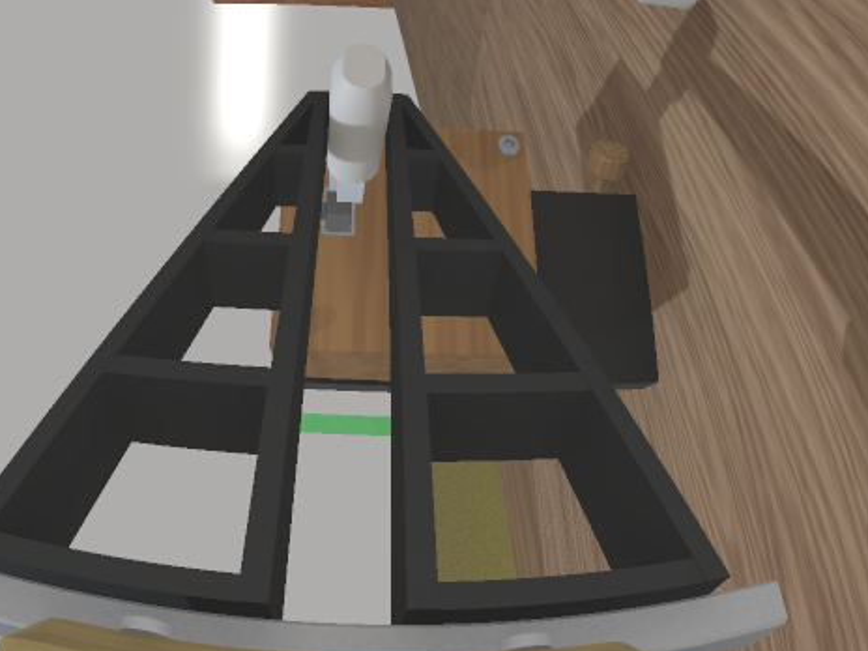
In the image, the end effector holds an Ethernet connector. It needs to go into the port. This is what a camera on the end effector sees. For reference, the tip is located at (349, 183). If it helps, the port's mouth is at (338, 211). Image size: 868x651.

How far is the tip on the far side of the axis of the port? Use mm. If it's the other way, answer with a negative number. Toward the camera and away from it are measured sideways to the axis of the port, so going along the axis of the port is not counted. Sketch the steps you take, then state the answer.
Tip at (349, 183), port at (338, 211)
Gap along the axis ≈ 8.3 mm
Pushed straight in, it lands at (348, 197)
Its miss has a component of 14.9 px further from the camera
Scale that way ≈ 3.29 px/mm
Offset = 14.9 / 3.29 = 4.5 mm
So: 4.5
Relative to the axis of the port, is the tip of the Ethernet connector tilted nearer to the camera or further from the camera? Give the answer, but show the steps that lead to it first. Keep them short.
If it were straight, the Ethernet connector would be seen about 27° from end-on
It's seen about 30° from end-on
Its back end leans 30 - 27 = 3° further from the camera, so its tip points nearer to the camera
So: nearer
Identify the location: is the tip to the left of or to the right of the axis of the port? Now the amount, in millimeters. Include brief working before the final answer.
Tip at (349, 183), port at (338, 211)
Gap along the axis ≈ 8.3 mm
Pushed straight in, it lands at (348, 197)
Its miss has a component of 9.4 px to the right
Scale that way ≈ 3.64 px/mm
Offset = 9.4 / 3.64 = 2.6 mm
So: right, 2.6 mm
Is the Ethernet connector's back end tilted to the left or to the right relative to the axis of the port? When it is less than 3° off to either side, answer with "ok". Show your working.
Tip at (349, 183)
30 mm back along its center line: (357, 117)
If it were straight, that would be at (353, 122)
The difference has a component of 3.9 px to the right
At about 4.43 px/mm, that's 3.9 / 4.43 = 0.9 mm
Its back end leans asin(0.9 / 30) = 2° that way, so its tip points to the left
So: ok
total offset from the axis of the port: 5.2 mm
